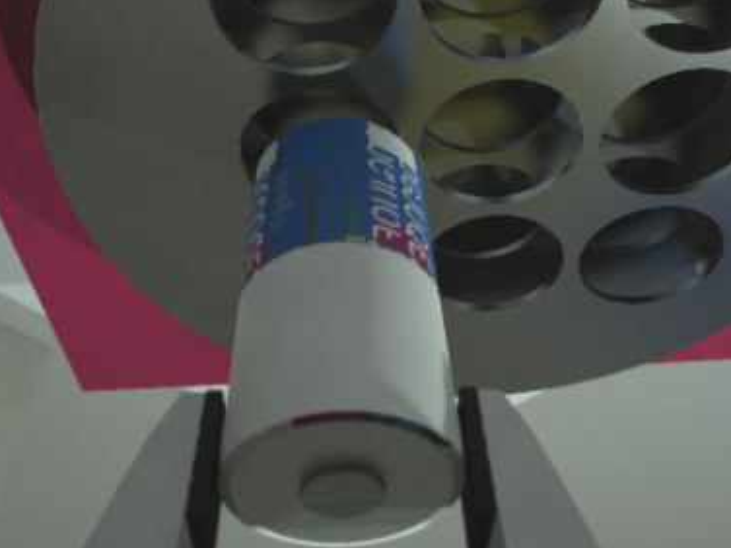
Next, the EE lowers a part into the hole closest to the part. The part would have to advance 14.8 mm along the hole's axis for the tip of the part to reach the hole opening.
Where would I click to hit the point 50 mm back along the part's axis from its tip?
[341, 411]

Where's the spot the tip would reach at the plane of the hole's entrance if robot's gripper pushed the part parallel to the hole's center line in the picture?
[338, 135]

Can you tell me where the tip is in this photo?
[338, 183]

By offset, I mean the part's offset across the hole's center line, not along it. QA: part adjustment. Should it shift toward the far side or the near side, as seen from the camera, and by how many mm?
Far side, 6 mm

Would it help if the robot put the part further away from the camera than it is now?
Yes

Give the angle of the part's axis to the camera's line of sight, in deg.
41°

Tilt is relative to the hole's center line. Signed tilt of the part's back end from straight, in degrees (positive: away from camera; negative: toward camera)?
-2°

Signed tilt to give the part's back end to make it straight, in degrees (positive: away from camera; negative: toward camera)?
+2°

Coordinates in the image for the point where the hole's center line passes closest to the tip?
[318, 203]

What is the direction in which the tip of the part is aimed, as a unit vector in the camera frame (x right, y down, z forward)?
[-0.04, -0.56, 0.83]

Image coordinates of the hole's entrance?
[320, 154]

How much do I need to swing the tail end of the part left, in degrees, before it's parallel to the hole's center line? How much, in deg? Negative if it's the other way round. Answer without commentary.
1

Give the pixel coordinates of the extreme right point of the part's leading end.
[420, 183]

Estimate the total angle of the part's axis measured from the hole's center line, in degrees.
2°
